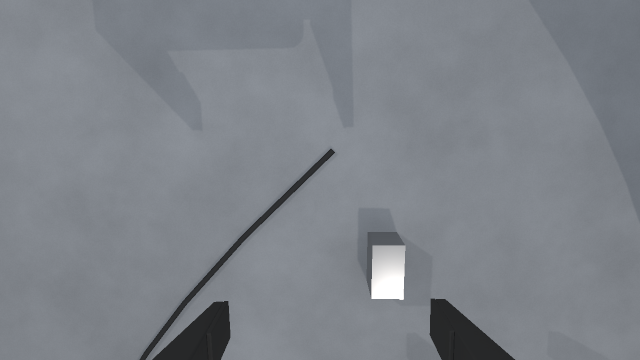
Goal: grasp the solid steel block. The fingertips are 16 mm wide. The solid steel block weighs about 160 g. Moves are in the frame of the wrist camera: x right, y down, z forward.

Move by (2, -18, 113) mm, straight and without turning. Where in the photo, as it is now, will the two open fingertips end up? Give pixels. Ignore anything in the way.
(271, 233) and (385, 231)

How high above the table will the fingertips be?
3 mm

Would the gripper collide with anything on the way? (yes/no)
yes

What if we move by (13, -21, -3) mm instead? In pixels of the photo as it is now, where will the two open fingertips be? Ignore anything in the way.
(260, 266) and (464, 263)

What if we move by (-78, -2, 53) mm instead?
(107, 278) and (254, 276)

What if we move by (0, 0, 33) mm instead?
(246, 294) and (410, 292)

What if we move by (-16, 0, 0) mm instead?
(190, 318) and (389, 316)

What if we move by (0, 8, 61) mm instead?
(255, 292) and (398, 290)

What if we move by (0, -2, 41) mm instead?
(248, 284) and (406, 282)

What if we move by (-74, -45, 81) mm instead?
(138, 196) and (268, 194)
